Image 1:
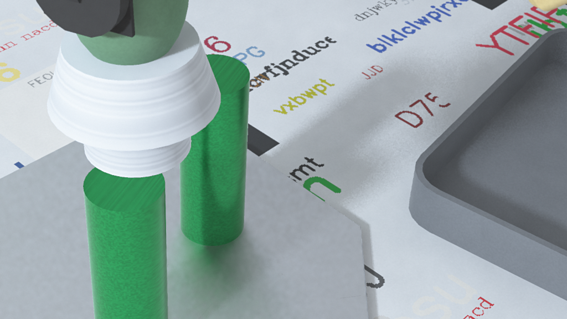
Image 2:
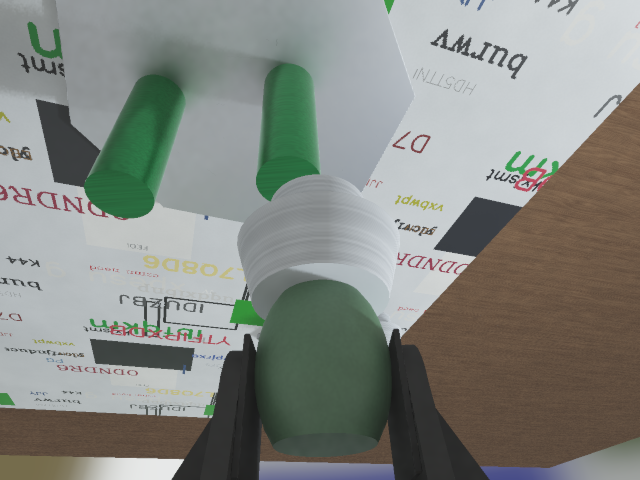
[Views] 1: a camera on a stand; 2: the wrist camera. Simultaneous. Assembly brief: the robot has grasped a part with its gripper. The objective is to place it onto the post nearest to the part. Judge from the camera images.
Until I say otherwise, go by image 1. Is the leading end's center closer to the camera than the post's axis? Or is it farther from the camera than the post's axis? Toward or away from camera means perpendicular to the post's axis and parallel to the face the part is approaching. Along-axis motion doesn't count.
Closer
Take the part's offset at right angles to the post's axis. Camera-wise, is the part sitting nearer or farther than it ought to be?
nearer
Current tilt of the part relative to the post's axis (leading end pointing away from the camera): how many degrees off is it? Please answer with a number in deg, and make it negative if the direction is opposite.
-2.3
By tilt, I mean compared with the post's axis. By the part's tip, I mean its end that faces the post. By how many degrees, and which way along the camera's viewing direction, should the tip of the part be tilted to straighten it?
2.3° away from the camera
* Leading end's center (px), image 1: (138, 145)
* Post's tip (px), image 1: (124, 184)
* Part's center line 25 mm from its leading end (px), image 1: (131, 59)
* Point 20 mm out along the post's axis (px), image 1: (121, 125)
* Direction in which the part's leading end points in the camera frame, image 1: [-0.02, 0.79, 0.62]
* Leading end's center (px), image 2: (317, 209)
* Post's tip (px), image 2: (288, 182)
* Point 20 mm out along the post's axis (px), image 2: (288, 226)
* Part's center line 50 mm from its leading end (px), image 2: (323, 393)
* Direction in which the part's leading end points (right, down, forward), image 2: [-0.03, -0.78, 0.63]
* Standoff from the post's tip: 23.7 mm
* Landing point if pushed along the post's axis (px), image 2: (314, 156)
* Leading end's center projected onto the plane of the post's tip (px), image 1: (141, 216)
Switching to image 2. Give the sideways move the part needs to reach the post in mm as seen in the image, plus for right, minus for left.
-8.5 mm
